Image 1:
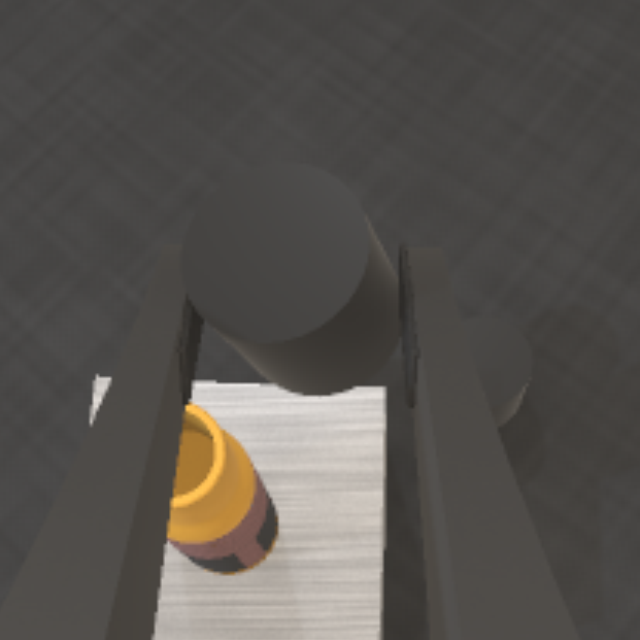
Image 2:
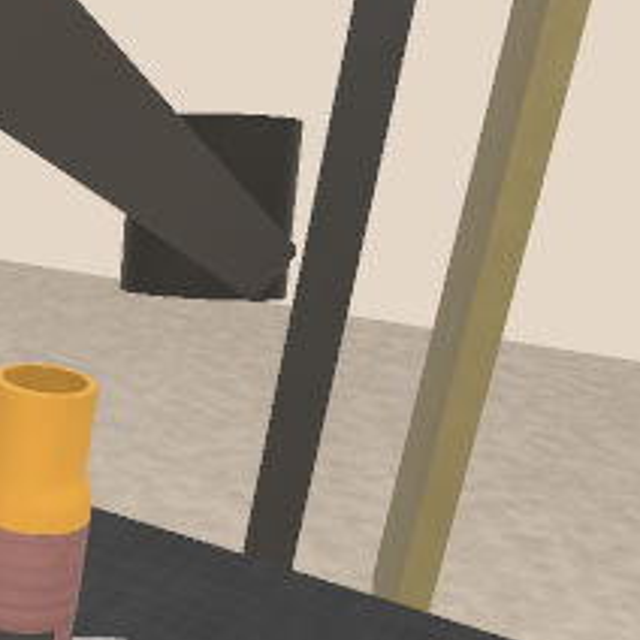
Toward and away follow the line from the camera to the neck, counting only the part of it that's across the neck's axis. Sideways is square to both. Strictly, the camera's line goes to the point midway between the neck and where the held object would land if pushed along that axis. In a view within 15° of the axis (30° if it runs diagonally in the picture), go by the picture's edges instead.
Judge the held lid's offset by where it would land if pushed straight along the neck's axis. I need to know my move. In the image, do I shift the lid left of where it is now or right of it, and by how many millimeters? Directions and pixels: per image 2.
Left of it, 22 mm
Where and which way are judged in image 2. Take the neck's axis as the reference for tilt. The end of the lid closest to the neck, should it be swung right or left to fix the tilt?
It should be swung left.
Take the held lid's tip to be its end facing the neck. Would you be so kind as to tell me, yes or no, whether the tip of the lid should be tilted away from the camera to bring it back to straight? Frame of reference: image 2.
Yes
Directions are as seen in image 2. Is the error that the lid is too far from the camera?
No
